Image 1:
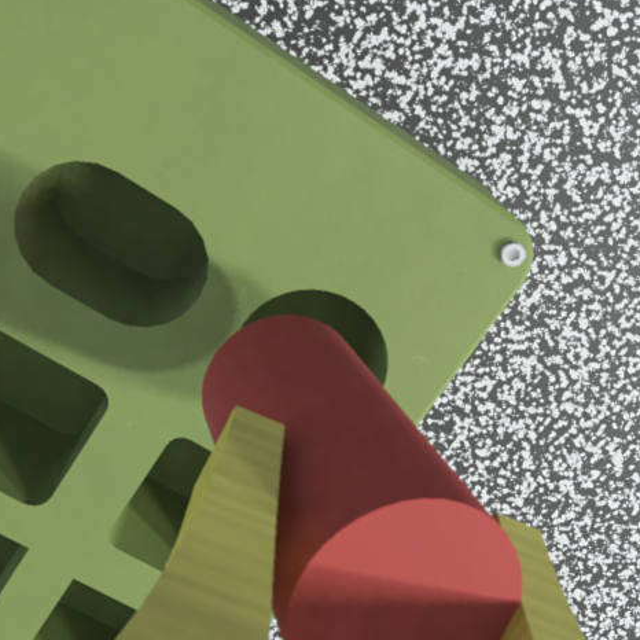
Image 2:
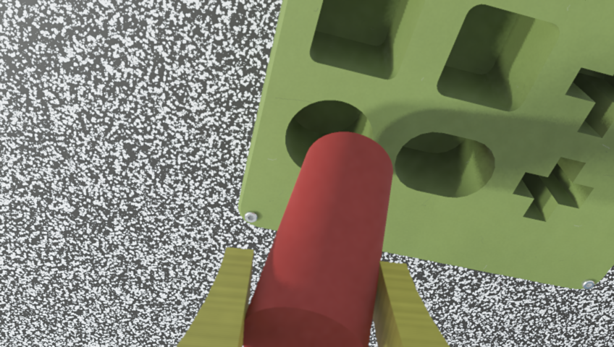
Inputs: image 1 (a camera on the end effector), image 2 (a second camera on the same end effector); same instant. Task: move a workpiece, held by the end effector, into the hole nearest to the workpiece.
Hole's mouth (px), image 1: (309, 364)
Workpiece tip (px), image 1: (282, 391)
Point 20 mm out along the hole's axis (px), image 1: (311, 409)
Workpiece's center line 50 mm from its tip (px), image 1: (375, 554)
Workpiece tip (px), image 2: (348, 169)
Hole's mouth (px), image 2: (329, 140)
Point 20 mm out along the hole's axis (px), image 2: (331, 174)
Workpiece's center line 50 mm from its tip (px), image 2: (313, 304)
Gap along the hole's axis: 1.69 cm
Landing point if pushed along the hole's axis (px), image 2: (344, 141)
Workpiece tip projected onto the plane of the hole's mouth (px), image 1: (283, 354)
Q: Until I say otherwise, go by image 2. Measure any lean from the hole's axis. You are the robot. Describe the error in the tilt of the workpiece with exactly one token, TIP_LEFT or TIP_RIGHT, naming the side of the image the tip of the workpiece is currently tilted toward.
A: TIP_RIGHT
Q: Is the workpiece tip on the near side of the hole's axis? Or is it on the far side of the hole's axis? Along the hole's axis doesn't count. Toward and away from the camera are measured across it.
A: Far side
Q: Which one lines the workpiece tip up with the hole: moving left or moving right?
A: Left
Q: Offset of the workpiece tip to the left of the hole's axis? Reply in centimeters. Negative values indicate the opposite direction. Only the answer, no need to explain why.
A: -0.51
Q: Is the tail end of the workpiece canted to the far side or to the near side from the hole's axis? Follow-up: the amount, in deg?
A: Far side, 3°
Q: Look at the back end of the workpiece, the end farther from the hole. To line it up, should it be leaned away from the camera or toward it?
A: Toward it
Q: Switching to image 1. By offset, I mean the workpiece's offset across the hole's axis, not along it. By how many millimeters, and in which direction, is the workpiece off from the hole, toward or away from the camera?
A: 2.0 mm toward the camera
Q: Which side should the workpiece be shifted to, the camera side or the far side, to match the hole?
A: The far side, 2.0 mm.
